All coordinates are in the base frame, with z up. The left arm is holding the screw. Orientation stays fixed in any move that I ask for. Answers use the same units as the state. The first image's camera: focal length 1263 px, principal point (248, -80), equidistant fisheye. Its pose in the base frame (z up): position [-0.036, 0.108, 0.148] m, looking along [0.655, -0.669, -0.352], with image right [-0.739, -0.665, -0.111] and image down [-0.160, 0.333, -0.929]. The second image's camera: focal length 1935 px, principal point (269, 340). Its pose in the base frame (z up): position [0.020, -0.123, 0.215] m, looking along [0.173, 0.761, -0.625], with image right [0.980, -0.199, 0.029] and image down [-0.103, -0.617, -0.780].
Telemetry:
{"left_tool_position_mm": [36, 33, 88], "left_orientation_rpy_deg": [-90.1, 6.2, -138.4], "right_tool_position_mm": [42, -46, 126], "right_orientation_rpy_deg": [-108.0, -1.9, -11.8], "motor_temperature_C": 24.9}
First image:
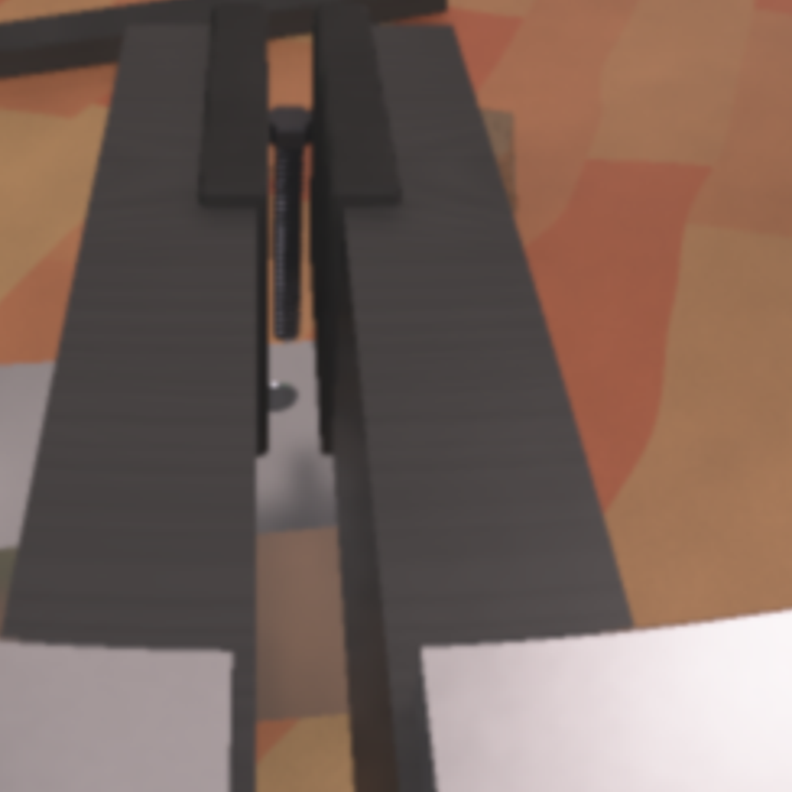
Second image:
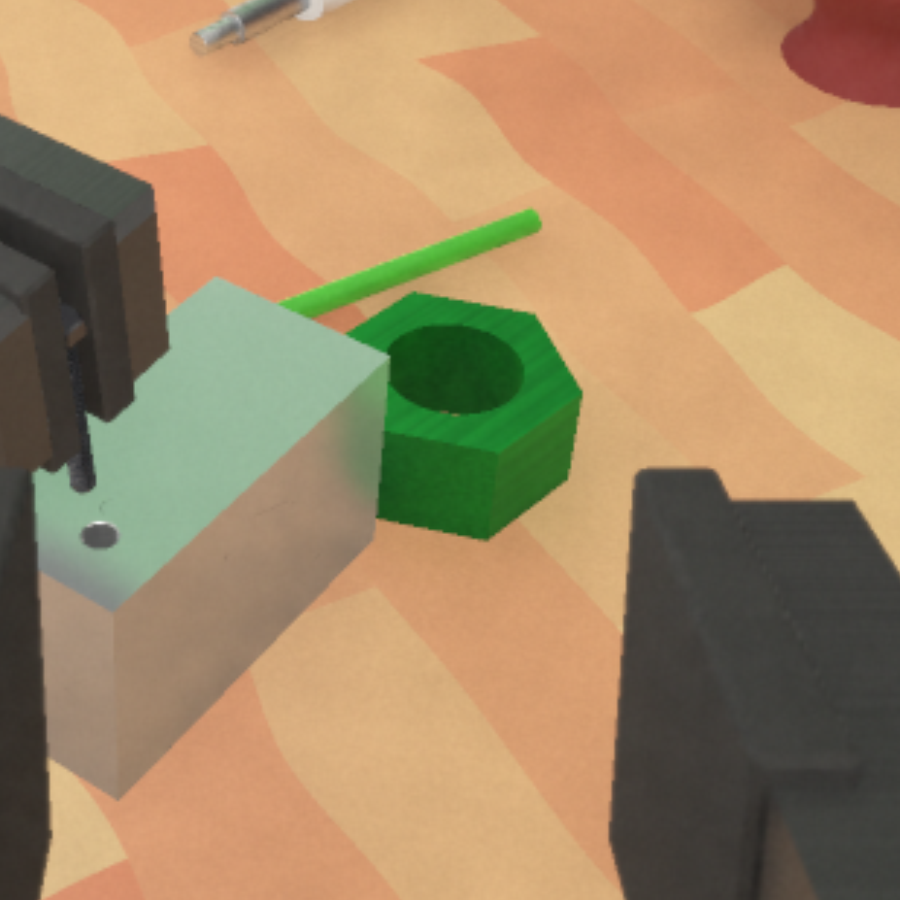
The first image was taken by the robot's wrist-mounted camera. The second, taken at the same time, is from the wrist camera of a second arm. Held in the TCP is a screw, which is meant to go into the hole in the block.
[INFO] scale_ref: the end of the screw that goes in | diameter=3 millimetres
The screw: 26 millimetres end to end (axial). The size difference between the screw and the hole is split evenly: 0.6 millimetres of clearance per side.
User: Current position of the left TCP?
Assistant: [36, 33, 88]
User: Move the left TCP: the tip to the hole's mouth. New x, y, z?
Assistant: [38, 34, 79]
